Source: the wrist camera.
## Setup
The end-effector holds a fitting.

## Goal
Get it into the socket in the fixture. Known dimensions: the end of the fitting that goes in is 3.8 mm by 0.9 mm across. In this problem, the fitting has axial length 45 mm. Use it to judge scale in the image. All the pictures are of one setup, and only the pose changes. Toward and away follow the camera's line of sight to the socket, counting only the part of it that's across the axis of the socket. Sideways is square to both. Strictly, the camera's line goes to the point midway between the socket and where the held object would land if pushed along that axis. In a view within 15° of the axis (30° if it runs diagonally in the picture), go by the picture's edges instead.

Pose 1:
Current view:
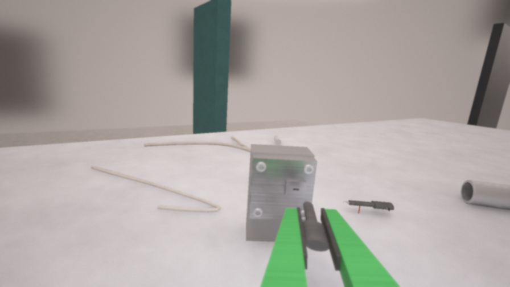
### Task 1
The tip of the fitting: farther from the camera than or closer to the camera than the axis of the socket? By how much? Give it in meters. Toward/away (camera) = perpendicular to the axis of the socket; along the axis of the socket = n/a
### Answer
Farther, 0.0049 m
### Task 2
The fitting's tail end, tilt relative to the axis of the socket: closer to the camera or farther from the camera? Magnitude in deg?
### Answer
Closer, 4 degrees
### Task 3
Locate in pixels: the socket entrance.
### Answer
(296, 189)
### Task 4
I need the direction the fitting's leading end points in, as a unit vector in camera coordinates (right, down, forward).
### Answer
[0.10, -0.23, 0.97]

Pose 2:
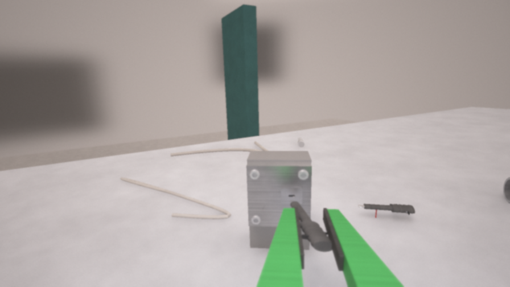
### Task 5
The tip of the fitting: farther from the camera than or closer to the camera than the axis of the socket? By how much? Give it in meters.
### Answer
0.0000 m
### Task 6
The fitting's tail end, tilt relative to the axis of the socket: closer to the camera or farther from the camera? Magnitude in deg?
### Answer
Farther, 4 degrees
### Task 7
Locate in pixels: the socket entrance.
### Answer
(291, 195)
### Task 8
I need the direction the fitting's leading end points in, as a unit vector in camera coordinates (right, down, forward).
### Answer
[-0.19, -0.26, 0.95]

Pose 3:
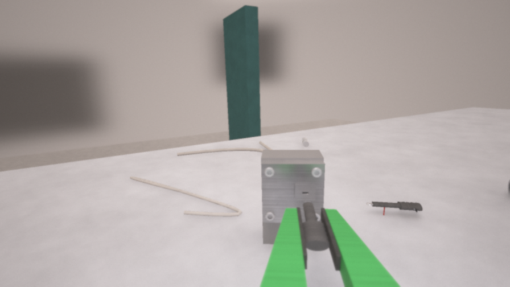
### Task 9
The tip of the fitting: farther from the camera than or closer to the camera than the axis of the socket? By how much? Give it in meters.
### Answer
0.0000 m
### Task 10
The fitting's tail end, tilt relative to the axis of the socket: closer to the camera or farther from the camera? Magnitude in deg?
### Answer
0 degrees
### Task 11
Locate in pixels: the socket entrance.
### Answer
(305, 192)
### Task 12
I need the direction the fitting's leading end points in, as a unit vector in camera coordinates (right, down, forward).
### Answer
[0.10, -0.23, 0.97]

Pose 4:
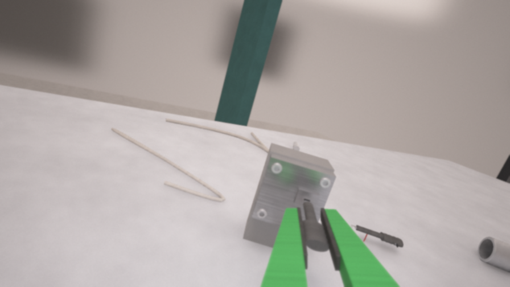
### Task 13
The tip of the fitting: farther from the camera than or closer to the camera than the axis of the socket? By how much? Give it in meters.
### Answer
Farther, 0.0001 m
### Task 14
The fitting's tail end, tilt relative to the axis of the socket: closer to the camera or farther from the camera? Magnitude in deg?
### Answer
0 degrees
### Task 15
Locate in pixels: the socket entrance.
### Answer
(306, 200)
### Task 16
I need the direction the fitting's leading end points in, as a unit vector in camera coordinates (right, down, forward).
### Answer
[0.10, -0.23, 0.97]

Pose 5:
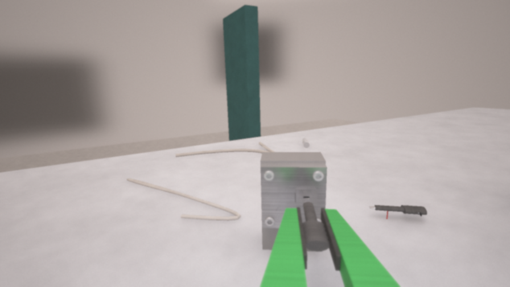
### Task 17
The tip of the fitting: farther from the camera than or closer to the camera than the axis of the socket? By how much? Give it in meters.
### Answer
Farther, 0.0001 m
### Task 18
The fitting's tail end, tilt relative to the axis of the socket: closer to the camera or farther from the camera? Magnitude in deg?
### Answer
0 degrees
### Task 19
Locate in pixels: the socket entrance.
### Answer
(306, 197)
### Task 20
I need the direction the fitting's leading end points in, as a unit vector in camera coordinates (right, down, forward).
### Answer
[0.10, -0.23, 0.97]

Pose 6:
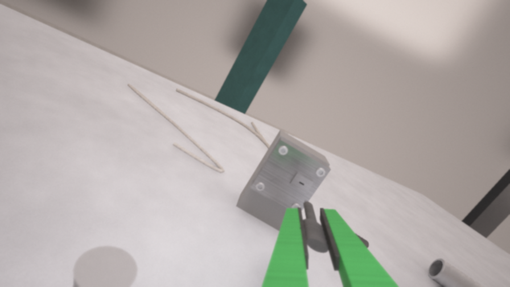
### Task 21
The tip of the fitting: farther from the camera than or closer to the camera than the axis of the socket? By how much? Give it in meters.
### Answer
Farther, 0.0010 m
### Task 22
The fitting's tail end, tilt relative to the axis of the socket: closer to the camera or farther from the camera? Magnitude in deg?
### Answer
0 degrees
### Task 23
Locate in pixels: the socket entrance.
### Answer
(301, 183)
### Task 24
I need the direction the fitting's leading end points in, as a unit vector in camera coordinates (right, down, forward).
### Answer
[0.10, -0.23, 0.97]

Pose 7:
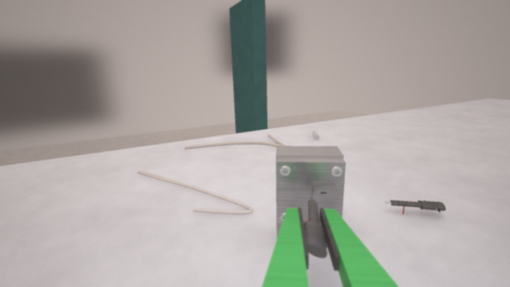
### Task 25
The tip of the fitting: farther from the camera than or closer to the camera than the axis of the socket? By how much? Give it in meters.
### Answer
Farther, 0.0005 m
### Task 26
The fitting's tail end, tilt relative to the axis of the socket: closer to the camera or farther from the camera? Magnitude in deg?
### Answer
Farther, 4 degrees
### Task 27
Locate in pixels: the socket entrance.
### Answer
(323, 193)
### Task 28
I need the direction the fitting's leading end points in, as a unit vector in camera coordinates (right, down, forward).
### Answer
[0.17, -0.34, 0.92]

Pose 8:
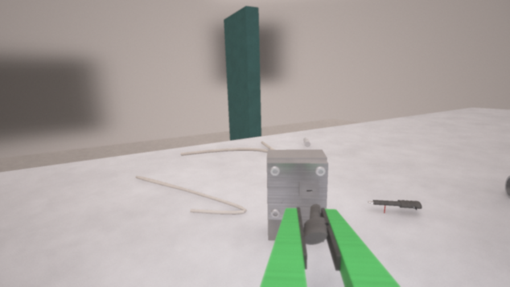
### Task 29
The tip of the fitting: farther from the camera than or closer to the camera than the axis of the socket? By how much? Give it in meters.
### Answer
Farther, 0.0005 m
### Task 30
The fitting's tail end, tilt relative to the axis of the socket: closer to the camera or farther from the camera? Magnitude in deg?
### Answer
Closer, 9 degrees
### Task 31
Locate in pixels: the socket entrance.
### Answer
(309, 191)
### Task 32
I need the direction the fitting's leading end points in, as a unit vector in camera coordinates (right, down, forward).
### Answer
[0.23, -0.11, 0.97]
